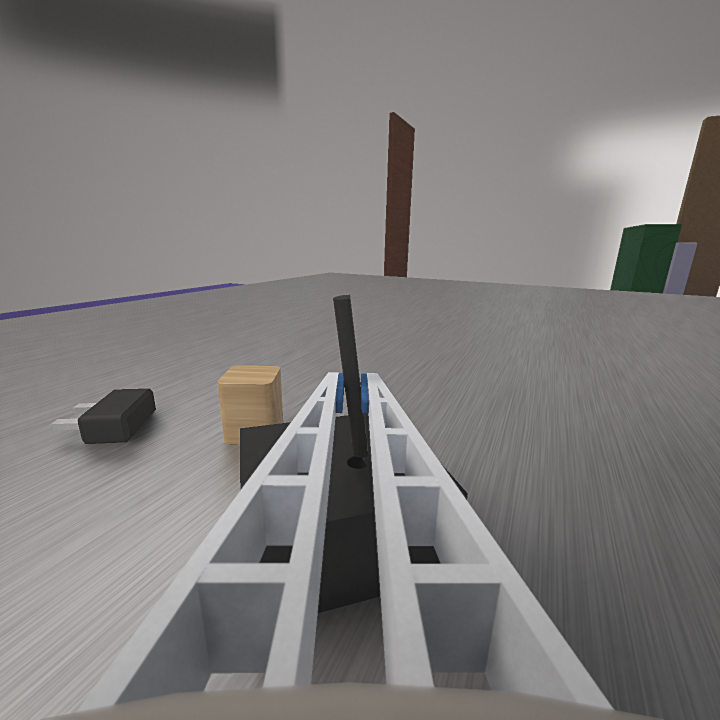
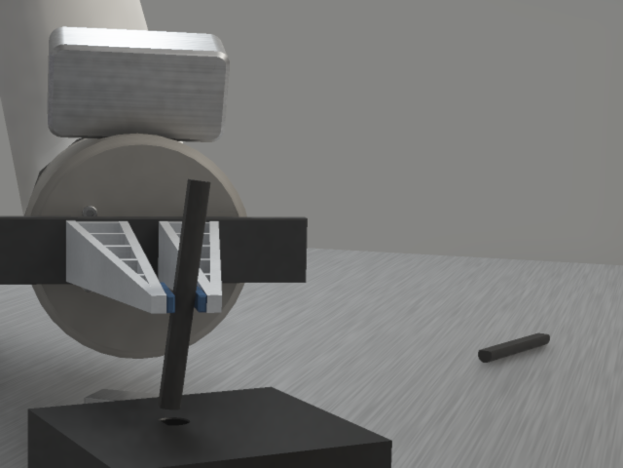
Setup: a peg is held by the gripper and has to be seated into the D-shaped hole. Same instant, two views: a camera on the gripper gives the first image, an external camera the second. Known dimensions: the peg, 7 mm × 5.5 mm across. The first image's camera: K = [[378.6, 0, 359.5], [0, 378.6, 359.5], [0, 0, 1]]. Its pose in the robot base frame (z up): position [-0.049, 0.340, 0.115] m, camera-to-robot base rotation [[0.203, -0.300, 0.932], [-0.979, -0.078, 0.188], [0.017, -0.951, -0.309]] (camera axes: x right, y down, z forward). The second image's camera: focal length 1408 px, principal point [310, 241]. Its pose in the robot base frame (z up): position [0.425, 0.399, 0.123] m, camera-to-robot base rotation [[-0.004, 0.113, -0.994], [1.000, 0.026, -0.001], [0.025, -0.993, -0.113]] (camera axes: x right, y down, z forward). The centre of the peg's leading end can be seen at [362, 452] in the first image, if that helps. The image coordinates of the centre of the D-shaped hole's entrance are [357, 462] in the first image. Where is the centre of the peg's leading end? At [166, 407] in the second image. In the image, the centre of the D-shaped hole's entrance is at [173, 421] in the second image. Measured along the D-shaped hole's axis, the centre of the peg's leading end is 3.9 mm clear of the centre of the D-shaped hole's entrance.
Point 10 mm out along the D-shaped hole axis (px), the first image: [358, 438]

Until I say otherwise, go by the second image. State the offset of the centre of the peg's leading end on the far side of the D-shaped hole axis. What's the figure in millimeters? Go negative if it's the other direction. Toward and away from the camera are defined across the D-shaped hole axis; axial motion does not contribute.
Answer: -0.7
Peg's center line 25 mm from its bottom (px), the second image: [179, 310]
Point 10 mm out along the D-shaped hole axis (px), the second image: [173, 383]

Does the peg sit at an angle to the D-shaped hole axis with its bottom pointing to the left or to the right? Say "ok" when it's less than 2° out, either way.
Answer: Left

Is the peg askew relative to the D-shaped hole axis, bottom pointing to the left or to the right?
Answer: Left

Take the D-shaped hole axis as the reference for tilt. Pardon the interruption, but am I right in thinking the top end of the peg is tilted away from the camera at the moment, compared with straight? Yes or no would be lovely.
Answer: Yes

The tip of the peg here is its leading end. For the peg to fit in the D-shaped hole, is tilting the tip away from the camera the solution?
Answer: Yes
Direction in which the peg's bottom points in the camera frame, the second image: [-0.14, 0.99, 0.05]
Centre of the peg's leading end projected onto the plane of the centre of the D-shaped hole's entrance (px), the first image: [362, 461]
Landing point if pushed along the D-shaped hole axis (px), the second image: [166, 422]
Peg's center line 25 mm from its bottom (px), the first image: [355, 391]

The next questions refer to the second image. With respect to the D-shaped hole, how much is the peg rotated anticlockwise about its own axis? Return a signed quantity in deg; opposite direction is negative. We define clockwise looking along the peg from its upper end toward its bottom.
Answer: -16.2
